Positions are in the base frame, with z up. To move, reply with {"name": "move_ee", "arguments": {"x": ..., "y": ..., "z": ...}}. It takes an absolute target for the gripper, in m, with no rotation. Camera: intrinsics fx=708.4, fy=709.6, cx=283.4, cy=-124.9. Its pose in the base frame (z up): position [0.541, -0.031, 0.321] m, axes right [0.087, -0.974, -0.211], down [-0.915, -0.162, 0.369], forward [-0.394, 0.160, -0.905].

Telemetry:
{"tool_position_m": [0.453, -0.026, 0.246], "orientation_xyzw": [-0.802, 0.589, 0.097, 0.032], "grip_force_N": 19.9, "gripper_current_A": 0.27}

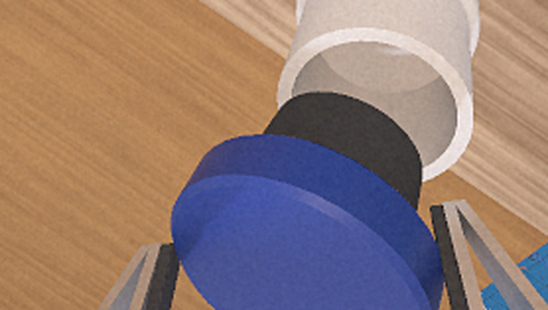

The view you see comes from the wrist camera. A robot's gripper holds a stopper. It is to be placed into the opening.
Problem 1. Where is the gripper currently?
[0.453, -0.026, 0.246]
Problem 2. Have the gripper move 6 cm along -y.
{"name": "move_ee", "arguments": {"x": 0.453, "y": -0.086, "z": 0.246}}
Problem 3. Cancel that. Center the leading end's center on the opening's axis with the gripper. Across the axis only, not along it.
{"name": "move_ee", "arguments": {"x": 0.456, "y": -0.029, "z": 0.246}}
